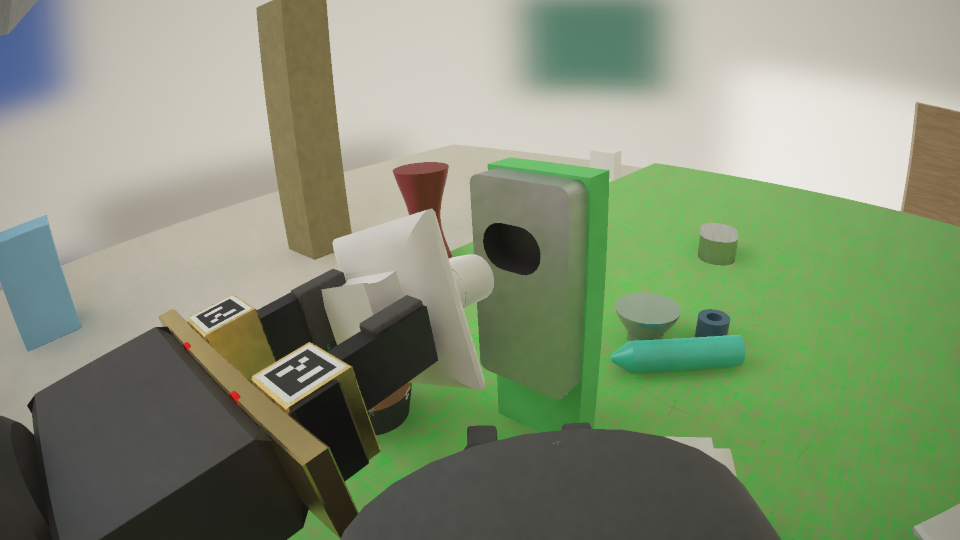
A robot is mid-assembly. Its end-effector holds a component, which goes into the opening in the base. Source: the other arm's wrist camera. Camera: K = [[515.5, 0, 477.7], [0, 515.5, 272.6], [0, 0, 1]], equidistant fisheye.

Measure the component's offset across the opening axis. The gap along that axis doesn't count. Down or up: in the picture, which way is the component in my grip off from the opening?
down

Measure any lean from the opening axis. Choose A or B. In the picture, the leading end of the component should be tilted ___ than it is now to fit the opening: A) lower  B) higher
B

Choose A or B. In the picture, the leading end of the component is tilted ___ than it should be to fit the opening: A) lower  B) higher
A

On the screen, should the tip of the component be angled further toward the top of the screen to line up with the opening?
Yes

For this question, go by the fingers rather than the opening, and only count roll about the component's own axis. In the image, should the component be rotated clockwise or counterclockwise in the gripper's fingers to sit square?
clockwise

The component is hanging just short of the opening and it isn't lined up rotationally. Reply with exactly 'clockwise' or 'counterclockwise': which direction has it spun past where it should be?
counterclockwise

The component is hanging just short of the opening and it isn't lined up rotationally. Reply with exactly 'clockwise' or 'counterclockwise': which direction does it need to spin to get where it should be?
clockwise
